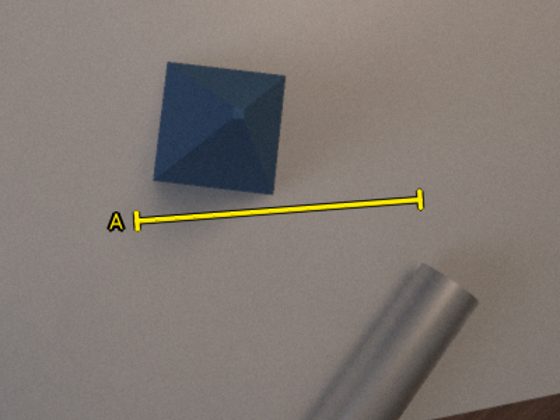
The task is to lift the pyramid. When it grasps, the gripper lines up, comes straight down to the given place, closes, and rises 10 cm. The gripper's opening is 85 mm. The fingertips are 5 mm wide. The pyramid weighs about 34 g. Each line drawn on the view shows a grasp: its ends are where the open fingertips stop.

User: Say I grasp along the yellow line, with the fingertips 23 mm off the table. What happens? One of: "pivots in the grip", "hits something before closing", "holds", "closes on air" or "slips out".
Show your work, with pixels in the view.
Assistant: Open fingertips: (137, 221) and (420, 199)
Way in: clear.
Between the pads: nothing. They close 9 mm to the side of it.
Answer: closes on air
